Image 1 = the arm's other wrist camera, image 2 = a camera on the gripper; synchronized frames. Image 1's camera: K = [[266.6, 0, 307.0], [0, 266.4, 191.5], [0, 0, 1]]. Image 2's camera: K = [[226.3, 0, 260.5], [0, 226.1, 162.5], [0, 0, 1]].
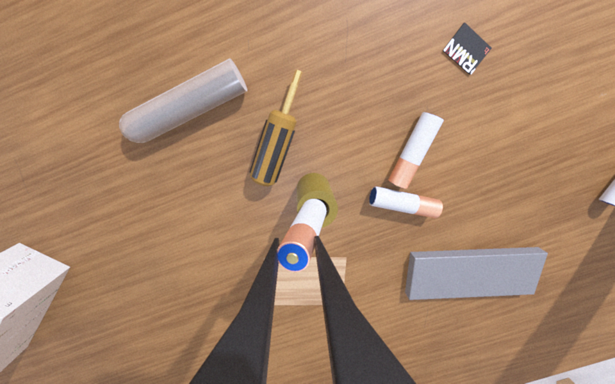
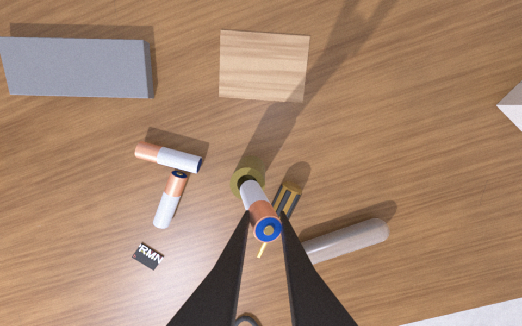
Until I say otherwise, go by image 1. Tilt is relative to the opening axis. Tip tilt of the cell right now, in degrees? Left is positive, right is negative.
-13°

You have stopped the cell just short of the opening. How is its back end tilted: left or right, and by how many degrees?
Left, 13°

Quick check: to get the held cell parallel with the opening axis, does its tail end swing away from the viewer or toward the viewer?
Away

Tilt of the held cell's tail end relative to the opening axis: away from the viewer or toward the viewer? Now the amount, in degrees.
3 degrees toward

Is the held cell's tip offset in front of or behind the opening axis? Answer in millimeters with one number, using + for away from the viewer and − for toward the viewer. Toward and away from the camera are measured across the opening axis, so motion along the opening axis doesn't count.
-3

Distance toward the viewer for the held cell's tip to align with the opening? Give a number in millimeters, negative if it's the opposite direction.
-3

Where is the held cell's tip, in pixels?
[314, 210]

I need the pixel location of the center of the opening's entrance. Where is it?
[317, 210]

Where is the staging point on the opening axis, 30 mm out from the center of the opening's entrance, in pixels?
[321, 228]

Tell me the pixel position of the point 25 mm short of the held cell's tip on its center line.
[307, 224]

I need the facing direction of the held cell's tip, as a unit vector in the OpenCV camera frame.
[0.20, -0.32, 0.93]

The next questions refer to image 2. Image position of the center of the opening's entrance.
[247, 184]

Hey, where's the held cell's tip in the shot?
[250, 189]

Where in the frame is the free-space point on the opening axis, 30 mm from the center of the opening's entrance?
[244, 197]

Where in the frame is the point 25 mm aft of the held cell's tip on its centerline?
[255, 201]

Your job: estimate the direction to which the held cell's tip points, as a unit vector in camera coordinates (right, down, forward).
[-0.22, -0.26, 0.94]

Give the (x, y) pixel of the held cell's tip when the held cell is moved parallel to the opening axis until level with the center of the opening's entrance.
[250, 187]

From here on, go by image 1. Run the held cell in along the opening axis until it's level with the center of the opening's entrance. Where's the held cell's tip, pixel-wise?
[313, 207]

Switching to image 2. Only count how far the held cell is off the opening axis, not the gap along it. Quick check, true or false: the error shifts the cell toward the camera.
False

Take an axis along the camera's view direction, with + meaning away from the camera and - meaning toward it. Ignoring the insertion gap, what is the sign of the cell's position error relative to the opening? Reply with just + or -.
+
